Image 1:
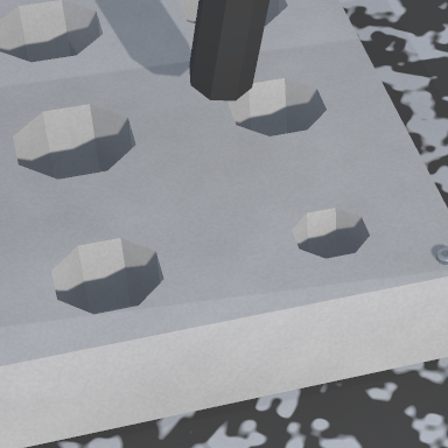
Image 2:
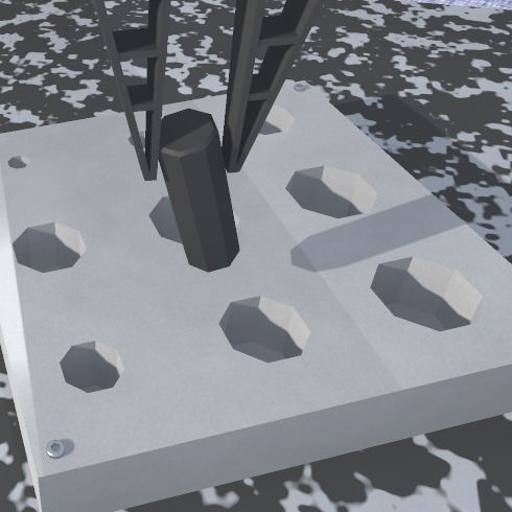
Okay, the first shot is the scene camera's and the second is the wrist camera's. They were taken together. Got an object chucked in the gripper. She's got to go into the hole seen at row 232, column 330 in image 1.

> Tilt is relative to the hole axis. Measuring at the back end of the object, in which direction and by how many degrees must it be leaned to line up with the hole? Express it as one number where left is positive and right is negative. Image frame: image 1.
+10°

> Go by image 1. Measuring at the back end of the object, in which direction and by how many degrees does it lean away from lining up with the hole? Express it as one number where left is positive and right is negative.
-10°

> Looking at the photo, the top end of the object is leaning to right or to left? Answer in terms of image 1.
right

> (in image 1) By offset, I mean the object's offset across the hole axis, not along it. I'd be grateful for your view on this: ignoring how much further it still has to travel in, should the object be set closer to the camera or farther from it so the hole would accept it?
closer

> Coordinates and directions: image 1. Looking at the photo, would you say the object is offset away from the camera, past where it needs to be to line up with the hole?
Yes

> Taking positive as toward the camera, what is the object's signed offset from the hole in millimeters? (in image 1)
-34 mm

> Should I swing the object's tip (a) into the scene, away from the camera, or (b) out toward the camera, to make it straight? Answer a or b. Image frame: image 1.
b

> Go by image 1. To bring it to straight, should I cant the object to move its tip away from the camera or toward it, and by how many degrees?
Tip toward the camera, 15°

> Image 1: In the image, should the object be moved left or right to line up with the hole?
Right
